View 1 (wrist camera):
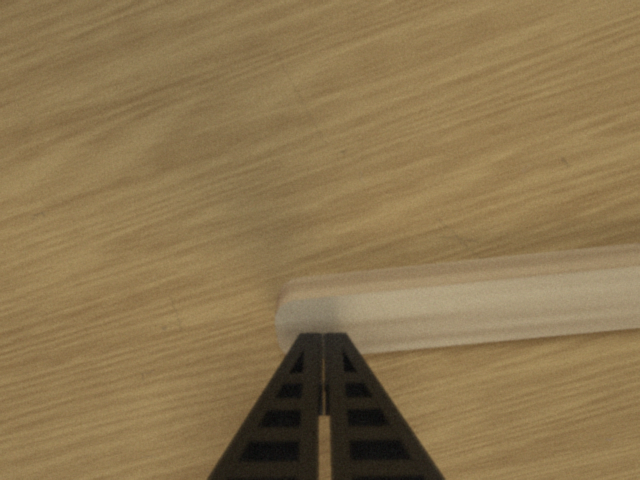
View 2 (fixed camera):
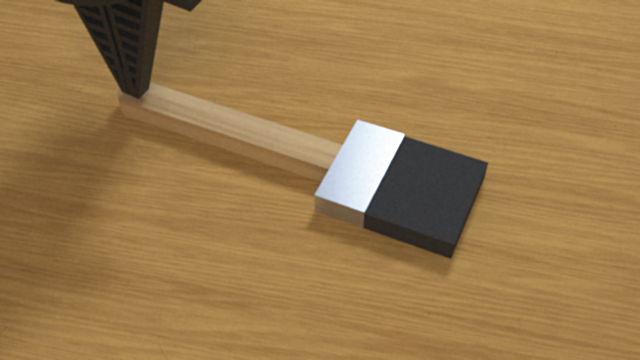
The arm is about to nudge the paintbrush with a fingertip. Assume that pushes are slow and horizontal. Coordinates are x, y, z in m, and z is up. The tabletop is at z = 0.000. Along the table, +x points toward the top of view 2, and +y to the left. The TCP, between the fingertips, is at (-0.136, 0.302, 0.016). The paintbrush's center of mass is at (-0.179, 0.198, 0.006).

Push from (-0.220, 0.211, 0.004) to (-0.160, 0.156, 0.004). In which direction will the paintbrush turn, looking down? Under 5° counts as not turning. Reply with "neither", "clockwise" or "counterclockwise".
counterclockwise
